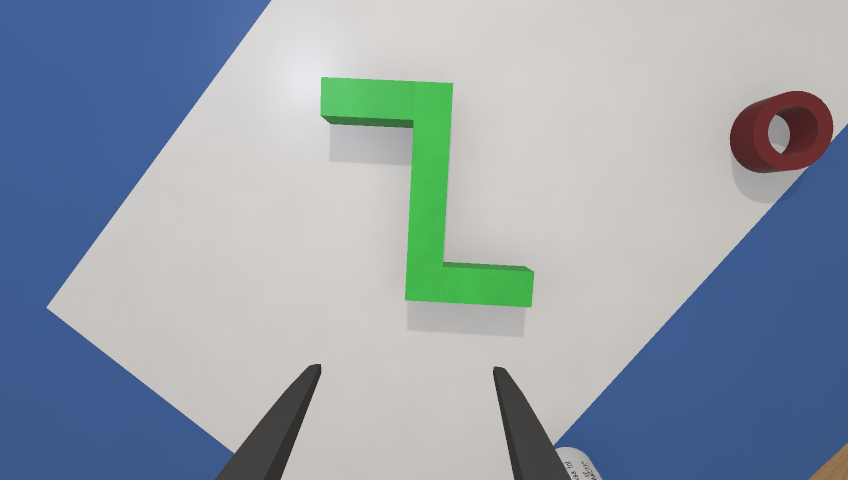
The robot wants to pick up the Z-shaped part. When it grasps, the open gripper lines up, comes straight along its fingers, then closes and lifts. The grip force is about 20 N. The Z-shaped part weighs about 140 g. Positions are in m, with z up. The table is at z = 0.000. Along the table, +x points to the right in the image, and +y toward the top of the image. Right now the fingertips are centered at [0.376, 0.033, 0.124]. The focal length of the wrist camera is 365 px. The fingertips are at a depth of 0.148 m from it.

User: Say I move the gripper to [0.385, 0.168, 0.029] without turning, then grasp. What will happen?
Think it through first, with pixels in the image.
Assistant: Open fingertips: [375, 98] and [485, 98]
Their height above the table: 0.029 m
Way in: clear.
Between the pads: nothing. They close 0.004 m short of it.
Answer: The fingers miss it, and close on air.

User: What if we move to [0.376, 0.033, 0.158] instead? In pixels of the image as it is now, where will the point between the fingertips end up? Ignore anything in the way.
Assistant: [399, 415]

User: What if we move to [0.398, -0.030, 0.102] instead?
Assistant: [455, 475]

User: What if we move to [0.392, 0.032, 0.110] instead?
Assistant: [445, 356]

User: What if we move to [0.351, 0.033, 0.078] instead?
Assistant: [365, 331]
